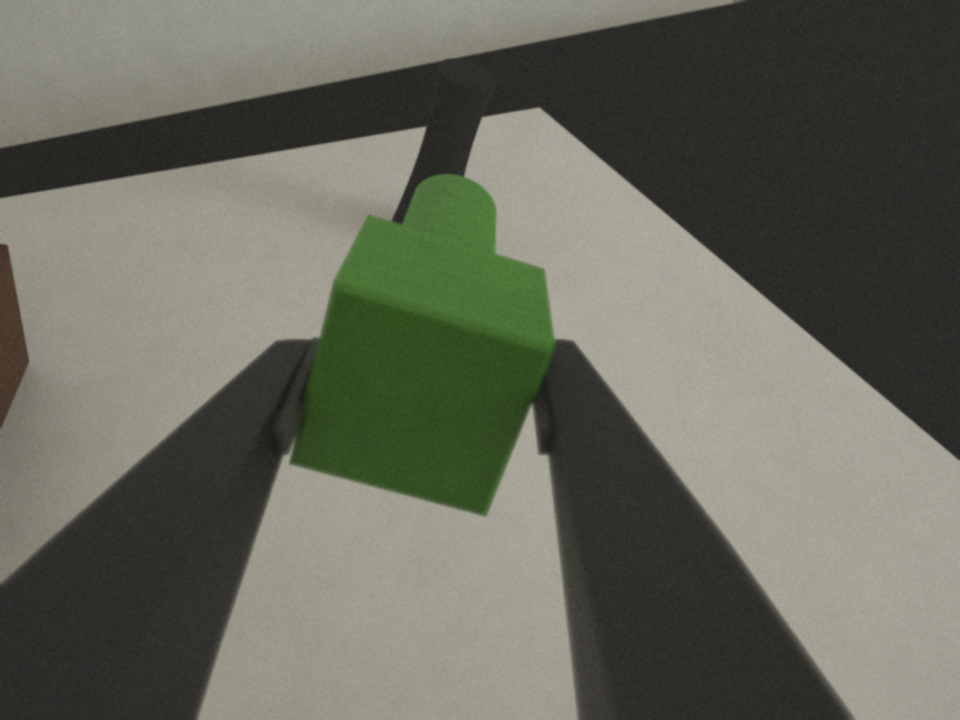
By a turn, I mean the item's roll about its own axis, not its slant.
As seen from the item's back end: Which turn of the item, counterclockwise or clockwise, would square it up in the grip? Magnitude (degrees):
Counterclockwise, 17°
